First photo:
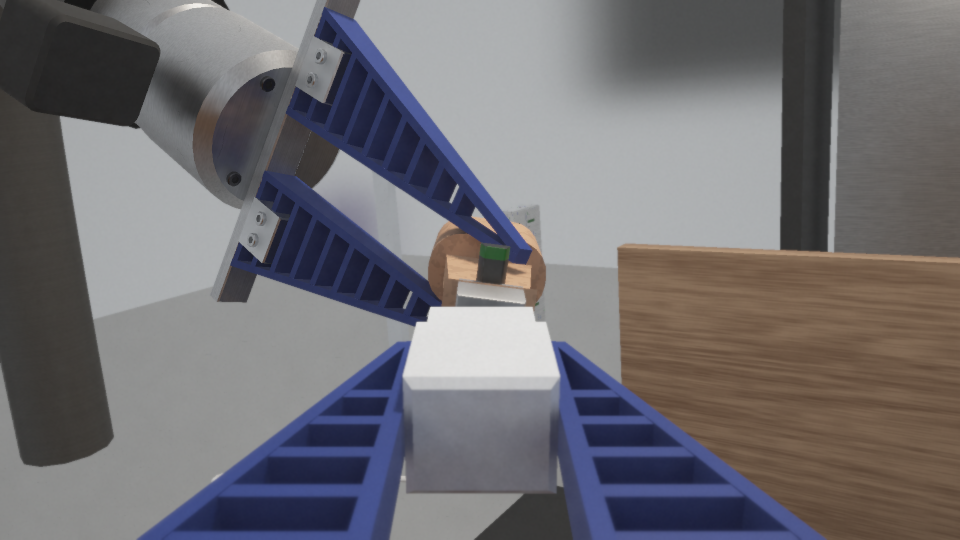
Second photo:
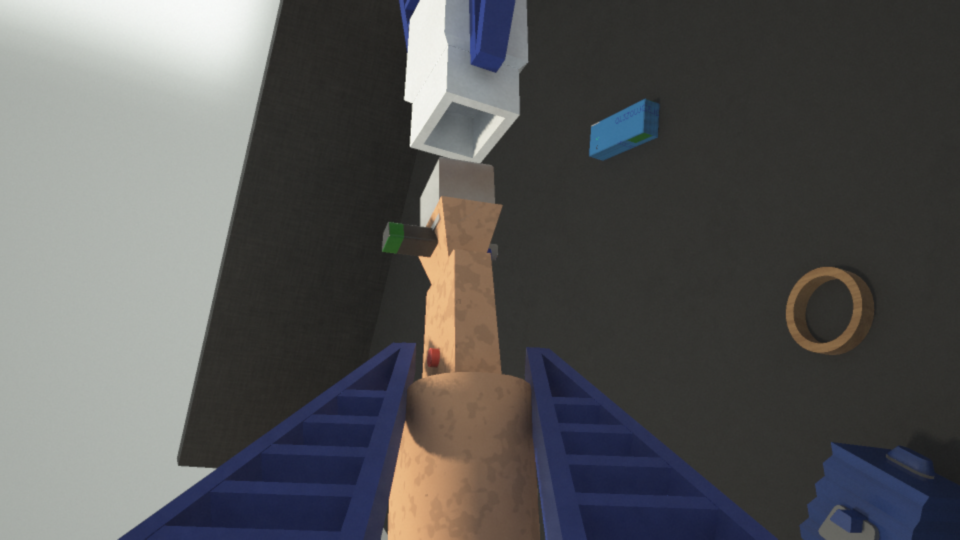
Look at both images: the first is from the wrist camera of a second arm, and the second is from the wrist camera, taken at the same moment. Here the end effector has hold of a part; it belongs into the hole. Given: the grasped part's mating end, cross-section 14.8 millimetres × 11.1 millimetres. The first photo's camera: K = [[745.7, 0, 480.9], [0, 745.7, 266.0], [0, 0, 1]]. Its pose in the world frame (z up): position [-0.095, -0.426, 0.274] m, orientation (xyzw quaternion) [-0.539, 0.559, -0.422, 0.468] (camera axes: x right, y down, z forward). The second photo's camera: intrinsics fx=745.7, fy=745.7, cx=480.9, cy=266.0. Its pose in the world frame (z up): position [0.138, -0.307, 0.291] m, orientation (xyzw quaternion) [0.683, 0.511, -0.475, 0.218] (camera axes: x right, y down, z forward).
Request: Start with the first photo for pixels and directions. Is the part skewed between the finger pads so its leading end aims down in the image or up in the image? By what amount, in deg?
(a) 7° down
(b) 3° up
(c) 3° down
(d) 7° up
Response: b
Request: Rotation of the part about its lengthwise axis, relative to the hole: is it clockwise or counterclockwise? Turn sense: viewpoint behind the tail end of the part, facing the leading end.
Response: Counterclockwise
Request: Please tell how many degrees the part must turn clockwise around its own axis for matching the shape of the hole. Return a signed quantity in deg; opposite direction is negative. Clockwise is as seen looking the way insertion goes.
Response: 7
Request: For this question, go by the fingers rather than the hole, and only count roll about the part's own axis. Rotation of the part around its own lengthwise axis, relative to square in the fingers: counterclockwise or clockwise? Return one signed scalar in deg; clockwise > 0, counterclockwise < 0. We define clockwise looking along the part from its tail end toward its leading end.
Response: 17
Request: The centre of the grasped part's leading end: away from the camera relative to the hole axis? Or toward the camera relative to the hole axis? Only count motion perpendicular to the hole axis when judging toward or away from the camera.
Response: Toward
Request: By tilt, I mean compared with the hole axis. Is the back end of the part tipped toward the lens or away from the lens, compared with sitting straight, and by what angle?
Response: Away from the lens, 2°
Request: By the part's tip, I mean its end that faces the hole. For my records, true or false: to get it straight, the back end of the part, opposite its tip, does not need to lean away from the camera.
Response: True
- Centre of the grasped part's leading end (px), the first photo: (488, 323)
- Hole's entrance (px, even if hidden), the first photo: (481, 345)
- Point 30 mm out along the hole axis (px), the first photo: (481, 300)
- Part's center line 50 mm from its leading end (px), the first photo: (486, 270)
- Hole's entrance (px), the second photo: (463, 131)
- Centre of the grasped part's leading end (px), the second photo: (455, 179)
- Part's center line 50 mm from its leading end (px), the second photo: (458, 423)
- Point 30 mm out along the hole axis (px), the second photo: (460, 258)
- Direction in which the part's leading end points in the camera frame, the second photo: [-0.03, -0.90, 0.44]
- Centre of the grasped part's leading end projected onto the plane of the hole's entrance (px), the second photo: (457, 134)
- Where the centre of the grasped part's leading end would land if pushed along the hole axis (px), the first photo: (488, 342)
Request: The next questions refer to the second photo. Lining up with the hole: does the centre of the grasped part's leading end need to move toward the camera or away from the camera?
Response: Toward
